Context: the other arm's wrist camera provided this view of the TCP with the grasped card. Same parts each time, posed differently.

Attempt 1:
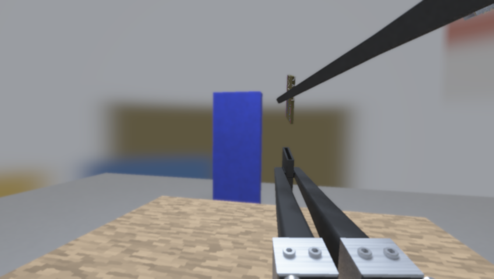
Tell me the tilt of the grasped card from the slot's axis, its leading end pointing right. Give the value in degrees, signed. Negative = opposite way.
0.0

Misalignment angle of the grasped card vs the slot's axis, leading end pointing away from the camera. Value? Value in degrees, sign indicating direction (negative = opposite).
-0.2

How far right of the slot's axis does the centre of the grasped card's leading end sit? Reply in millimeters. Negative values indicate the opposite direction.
-0.2

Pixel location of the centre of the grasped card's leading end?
(289, 120)

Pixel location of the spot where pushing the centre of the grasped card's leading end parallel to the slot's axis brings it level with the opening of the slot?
(287, 153)

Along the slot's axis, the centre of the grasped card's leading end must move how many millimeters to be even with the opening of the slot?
26.4 mm

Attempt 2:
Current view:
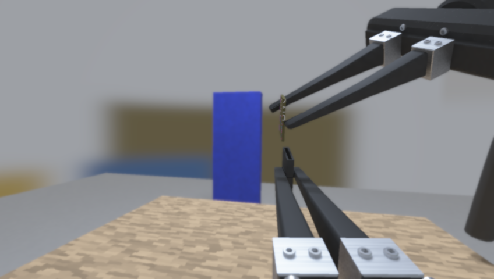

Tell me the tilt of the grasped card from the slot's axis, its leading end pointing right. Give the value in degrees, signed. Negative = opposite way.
-0.1

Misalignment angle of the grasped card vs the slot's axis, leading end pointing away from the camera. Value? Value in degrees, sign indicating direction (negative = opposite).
0.1

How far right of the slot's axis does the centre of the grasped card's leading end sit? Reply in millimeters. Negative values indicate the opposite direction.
-5.4

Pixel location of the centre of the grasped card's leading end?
(281, 136)

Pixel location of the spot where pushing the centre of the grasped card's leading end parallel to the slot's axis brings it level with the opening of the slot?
(281, 149)

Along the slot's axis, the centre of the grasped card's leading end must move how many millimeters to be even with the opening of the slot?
10.7 mm

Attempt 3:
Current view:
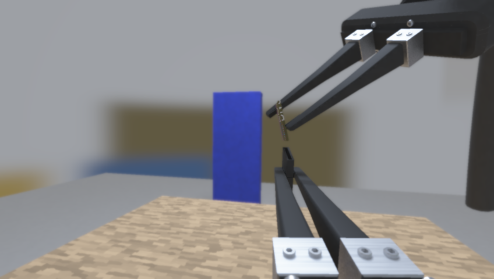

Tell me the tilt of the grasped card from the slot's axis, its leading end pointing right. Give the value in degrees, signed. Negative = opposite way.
14.3

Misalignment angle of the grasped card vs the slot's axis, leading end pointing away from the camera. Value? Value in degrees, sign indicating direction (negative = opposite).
-15.8

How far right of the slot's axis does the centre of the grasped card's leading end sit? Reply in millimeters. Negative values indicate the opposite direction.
-2.0

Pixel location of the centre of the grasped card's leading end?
(285, 140)

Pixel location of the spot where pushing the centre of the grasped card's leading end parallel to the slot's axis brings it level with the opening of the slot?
(285, 147)

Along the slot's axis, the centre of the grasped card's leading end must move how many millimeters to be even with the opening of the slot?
6.0 mm

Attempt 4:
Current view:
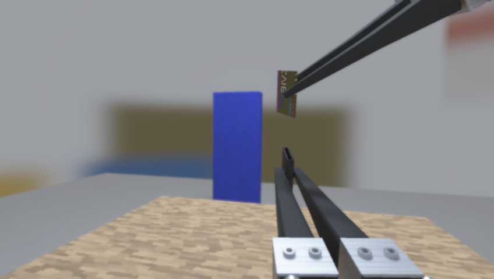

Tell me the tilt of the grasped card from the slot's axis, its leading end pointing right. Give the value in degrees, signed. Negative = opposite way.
-0.3

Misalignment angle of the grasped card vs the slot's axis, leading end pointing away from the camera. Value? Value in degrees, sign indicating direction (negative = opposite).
-0.1

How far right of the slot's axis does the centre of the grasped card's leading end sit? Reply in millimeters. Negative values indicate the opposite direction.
-3.1

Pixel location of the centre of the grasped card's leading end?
(285, 114)

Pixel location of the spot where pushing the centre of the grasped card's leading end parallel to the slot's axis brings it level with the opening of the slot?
(284, 150)

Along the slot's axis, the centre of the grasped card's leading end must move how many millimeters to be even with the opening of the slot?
29.4 mm

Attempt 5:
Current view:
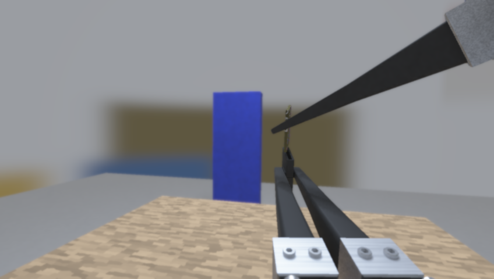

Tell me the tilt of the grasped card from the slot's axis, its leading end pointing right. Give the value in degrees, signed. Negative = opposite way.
-0.6

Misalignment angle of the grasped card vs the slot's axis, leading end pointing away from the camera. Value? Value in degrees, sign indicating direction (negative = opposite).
-0.9

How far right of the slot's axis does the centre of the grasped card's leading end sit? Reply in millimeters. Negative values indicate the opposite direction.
-1.2

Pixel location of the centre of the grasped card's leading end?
(286, 147)

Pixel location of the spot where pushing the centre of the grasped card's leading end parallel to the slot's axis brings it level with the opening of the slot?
(286, 150)

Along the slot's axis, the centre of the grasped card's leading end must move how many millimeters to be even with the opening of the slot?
2.6 mm

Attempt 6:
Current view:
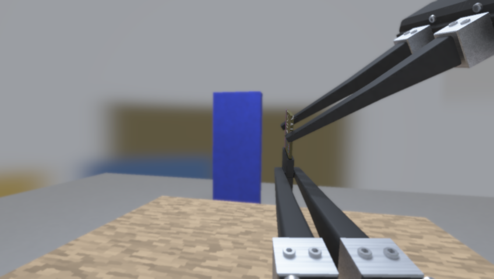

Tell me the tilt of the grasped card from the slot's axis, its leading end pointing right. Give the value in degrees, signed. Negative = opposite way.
0.0

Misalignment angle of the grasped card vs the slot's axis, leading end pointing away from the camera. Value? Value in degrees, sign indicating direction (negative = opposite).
0.0

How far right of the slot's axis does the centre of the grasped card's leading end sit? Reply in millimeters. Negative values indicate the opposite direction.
0.0

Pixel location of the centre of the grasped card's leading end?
(288, 152)

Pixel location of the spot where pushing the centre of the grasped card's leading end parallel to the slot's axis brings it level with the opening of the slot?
(288, 153)

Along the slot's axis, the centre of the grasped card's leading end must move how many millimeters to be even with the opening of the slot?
0.3 mm

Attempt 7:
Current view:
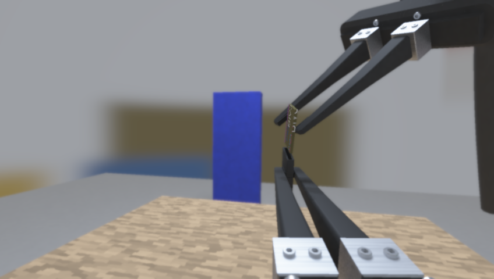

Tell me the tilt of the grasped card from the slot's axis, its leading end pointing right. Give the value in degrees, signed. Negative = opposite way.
-3.8

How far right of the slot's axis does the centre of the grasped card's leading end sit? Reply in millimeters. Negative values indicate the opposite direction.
0.0

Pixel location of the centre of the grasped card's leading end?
(288, 147)

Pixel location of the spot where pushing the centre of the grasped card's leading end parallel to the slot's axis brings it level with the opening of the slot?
(288, 153)

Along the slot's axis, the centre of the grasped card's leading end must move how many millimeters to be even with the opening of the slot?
4.6 mm

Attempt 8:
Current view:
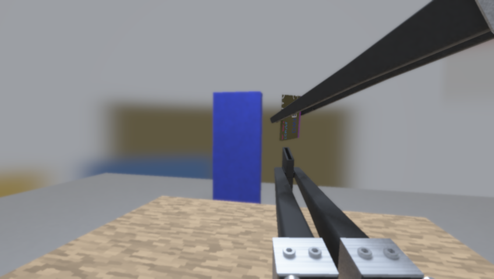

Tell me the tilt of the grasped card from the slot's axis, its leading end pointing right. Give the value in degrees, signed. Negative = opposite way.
-1.4

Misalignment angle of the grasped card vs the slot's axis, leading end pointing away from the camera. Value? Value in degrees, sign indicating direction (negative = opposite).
-9.4

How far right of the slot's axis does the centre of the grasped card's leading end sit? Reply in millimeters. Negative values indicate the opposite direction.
0.7

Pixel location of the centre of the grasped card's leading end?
(289, 139)

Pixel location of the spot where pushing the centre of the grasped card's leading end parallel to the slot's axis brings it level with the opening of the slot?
(288, 155)

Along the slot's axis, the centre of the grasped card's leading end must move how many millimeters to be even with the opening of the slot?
13.1 mm
